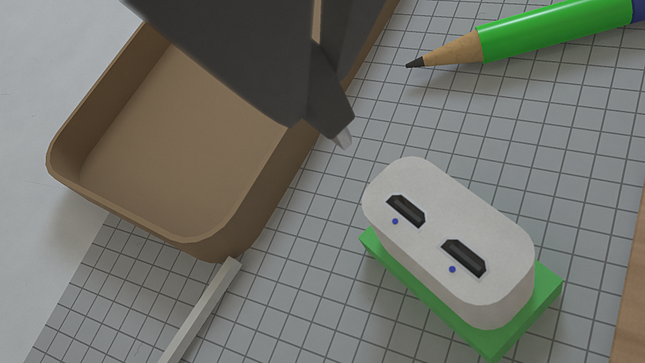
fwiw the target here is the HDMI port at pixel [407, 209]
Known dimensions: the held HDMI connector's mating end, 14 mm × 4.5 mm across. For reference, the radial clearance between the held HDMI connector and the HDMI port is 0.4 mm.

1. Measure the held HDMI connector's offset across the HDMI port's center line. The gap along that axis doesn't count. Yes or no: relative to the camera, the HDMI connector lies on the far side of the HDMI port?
Yes

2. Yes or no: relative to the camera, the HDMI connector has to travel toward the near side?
Yes

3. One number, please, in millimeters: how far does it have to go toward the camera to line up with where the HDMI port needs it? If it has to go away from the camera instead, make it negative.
+12.2 mm

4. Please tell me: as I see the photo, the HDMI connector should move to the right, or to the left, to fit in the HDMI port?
To the right

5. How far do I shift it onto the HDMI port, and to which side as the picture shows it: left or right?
9.2 mm to the right
